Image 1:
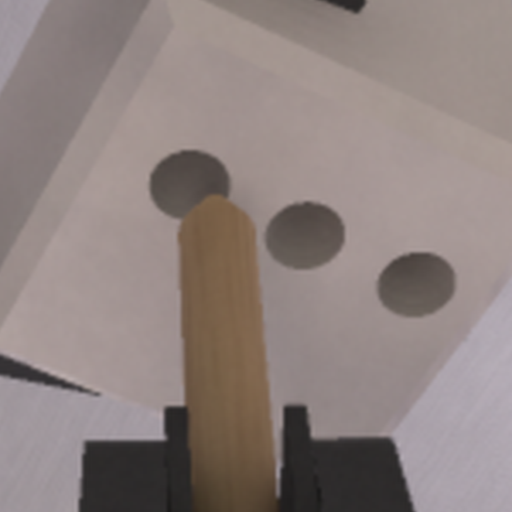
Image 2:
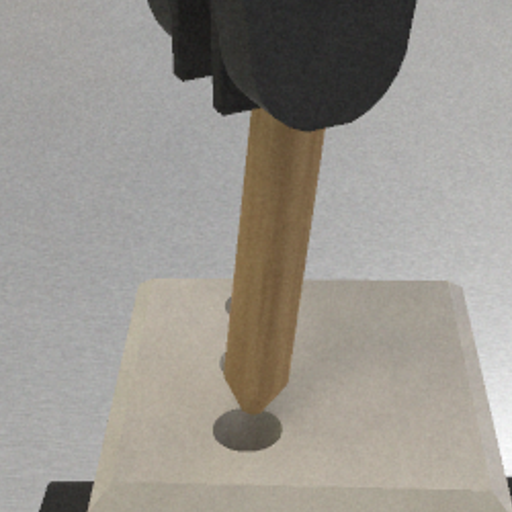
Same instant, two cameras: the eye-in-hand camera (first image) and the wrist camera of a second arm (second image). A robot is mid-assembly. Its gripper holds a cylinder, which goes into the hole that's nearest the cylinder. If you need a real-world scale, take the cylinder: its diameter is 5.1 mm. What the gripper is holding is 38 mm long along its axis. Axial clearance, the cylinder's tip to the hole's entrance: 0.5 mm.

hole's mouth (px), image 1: (189, 185)
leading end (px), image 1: (215, 204)
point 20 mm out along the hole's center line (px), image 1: (199, 361)
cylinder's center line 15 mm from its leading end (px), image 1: (224, 356)
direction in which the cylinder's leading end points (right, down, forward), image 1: [0.02, -0.66, 0.75]
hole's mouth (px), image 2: (247, 429)
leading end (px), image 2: (252, 407)
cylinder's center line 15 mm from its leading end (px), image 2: (273, 239)
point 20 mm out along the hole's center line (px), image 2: (244, 201)
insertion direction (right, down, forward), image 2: [0.03, 0.80, 0.61]
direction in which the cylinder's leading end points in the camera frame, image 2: [-0.08, 0.82, 0.57]
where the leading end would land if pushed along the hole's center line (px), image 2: (252, 412)
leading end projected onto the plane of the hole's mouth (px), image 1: (214, 201)
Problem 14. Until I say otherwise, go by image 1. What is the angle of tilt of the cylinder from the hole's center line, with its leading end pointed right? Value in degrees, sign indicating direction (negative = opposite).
+0.5
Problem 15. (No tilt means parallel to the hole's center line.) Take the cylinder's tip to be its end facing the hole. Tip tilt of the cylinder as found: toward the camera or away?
As found, the tip is tilted 6.8° toward the camera.
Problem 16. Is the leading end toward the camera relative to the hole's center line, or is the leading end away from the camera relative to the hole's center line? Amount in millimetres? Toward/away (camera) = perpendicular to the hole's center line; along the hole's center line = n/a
1.4 mm away
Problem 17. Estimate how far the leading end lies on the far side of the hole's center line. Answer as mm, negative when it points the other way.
+1.4
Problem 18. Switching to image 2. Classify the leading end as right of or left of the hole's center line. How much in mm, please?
0.4 mm right
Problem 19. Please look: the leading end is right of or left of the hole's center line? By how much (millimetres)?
0.4 mm right
